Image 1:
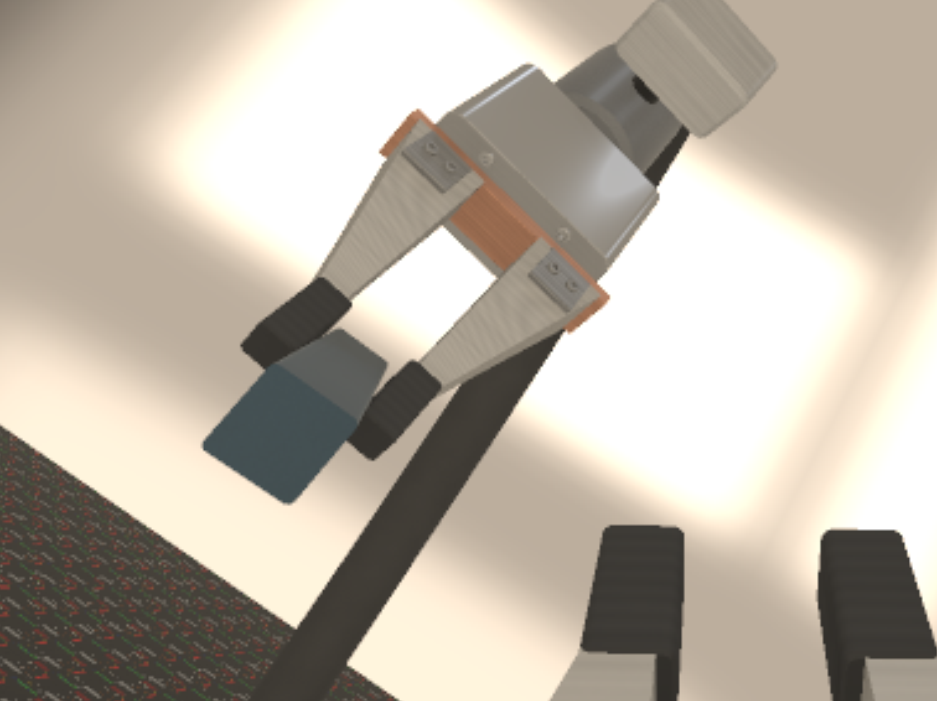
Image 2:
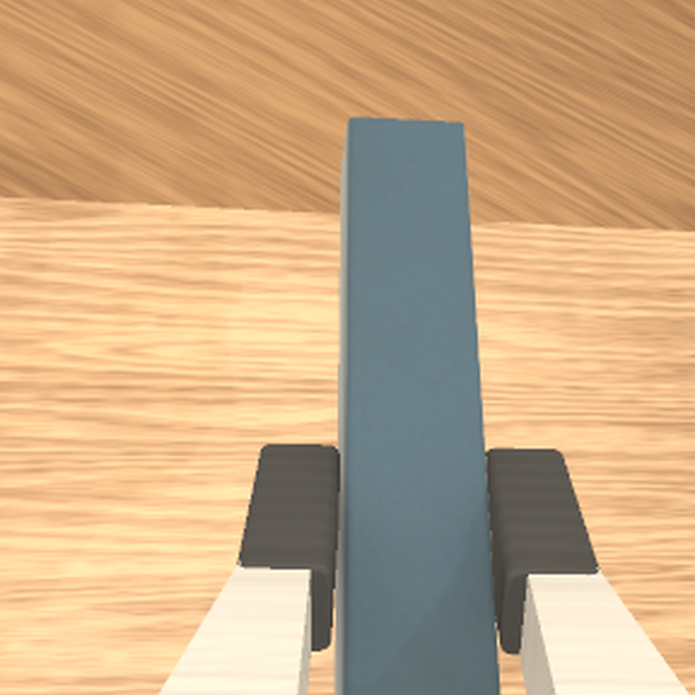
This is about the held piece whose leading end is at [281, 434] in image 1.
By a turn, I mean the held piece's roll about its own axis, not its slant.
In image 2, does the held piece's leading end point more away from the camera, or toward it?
Away
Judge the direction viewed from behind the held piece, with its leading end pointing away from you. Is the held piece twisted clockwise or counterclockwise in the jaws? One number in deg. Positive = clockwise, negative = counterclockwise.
5.5
